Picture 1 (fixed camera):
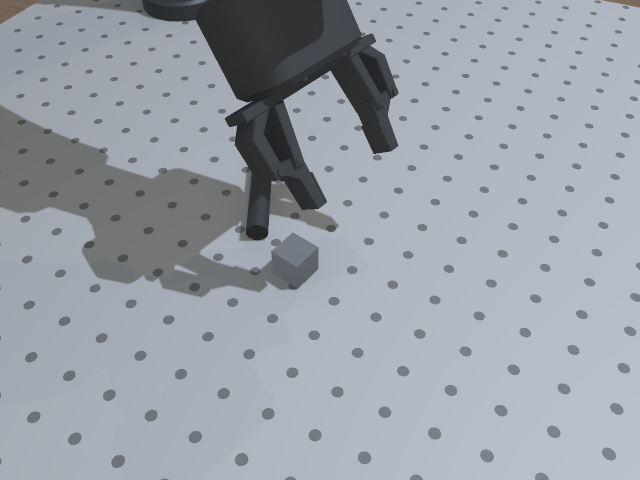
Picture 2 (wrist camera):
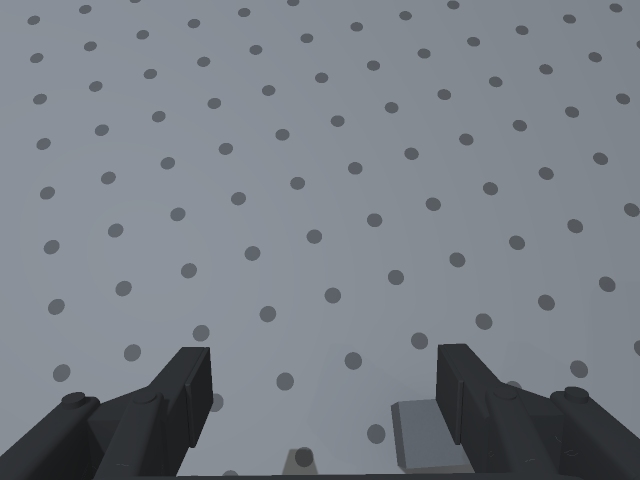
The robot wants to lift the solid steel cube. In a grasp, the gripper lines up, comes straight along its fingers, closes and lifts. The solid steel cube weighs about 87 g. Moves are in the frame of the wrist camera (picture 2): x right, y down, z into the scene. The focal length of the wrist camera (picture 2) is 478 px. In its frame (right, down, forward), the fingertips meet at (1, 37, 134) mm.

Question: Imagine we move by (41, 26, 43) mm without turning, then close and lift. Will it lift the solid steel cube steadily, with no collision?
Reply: Yes
